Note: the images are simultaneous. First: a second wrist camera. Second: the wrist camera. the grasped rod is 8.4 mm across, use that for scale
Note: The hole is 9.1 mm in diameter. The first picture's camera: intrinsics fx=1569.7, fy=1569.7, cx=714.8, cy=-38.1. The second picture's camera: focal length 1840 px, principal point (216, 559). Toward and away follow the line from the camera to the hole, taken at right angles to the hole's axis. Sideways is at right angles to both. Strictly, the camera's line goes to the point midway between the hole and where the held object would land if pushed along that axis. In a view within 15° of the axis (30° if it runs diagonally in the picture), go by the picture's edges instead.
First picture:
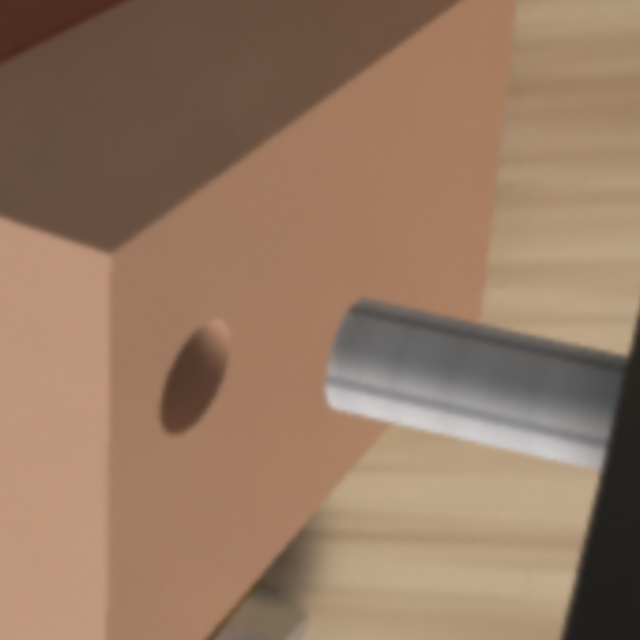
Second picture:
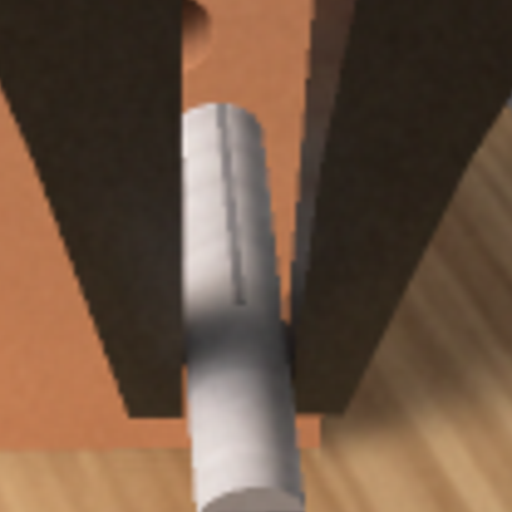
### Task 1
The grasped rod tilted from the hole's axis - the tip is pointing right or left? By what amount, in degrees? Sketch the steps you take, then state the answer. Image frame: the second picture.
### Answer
Tip at (216, 139)
30 mm back along its center line: (240, 402)
If it were straight, that would be at (222, 380)
The difference has a component of 18.7 px right
At about 12.54 px/mm, that's 18.7 / 12.54 = 1.5 mm
Its rear end leans asin(1.5 / 30) = 3° that way, so its tip points left
Answer: 3° left

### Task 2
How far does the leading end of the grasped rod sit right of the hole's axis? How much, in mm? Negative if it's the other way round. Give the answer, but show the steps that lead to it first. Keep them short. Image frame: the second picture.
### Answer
Tip at (216, 139), hole at (165, 33)
Gap along the axis ≈ 11.4 mm
Pushed straight in, it lands at (214, 61)
Its miss has a component of 48.8 px right
Scale that way ≈ 10.81 px/mm
Offset = 48.8 / 10.81 = 4.5 mm
Answer: 4.5

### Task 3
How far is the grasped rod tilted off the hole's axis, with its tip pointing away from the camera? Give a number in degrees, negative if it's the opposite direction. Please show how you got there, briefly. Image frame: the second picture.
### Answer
If it were straight, the grasped rod would be seen about 38° from end-on
It's seen about 44° from end-on
Its rear end leans 44 - 38 = 6° away from the camera, so its tip points towards the camera
Answer: -6

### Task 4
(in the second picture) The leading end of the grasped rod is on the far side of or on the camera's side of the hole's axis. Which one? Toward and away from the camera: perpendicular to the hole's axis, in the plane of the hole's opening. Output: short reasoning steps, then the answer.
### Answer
The second picture: tip at (216, 139), hole at (165, 33)
The first picture: tip at (350, 352), hole at (196, 377)
Let g be the gap along the axis, d the offset away from the second picture's camera, and s the offset to the right in the second picture
s ≈ 4.5 mm
In the second picture it looks 9.0 mm out along the axis: 0.58 g + 0.82 d - 0.02 s = 9.0
In the first picture it looks 9.9 mm out along the axis: 0.9 g + 0.33 d - 0.3 s = 9.9
Solving: g = 11.4 mm, d = 3.0 mm
Answer: far side

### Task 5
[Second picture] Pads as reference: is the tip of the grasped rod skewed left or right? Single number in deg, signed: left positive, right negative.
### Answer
3
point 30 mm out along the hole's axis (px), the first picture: (549, 502)
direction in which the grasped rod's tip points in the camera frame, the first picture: [-0.97, -0.17, 0.17]
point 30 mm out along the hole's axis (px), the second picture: (164, 254)
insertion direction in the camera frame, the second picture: [-0.02, -0.78, 0.63]
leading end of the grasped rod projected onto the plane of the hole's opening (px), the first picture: (221, 308)

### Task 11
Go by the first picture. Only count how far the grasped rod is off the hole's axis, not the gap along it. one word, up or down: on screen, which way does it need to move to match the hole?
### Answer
down

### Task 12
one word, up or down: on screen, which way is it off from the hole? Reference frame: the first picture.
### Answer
up

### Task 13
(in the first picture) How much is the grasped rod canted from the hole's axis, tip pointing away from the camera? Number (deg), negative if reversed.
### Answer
-2

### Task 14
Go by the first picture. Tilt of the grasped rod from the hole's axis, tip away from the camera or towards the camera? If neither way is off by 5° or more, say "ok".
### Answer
ok
